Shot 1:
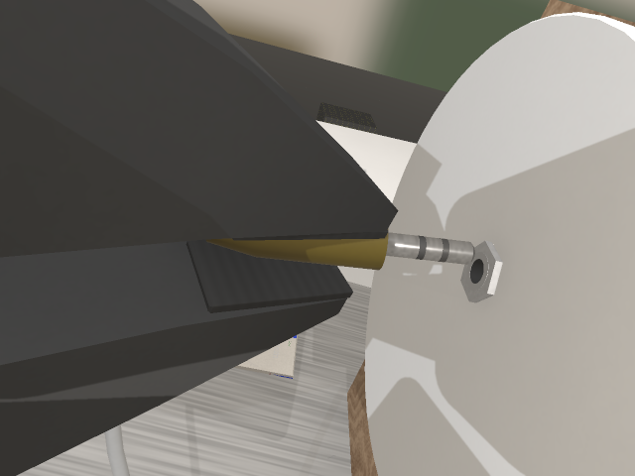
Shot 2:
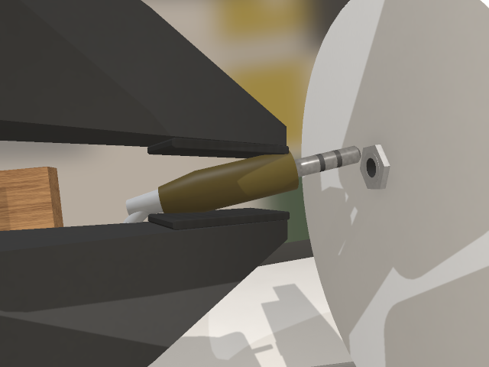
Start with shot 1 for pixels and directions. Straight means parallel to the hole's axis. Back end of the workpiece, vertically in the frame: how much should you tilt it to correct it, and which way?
6°, up
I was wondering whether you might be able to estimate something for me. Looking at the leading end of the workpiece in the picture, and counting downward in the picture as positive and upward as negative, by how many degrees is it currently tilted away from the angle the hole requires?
-6°
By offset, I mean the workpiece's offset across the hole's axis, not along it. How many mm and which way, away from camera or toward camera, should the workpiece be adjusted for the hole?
1.8 mm away from the camera.
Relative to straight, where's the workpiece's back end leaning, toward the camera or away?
It's leaning away from the camera.
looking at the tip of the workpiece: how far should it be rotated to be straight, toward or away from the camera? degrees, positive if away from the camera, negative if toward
+4°
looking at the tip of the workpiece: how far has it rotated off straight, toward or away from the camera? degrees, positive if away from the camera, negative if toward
-4°
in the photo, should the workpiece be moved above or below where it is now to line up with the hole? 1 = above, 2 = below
2
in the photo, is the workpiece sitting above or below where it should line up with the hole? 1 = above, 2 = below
1
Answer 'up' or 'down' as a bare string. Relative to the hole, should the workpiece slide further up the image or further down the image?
down
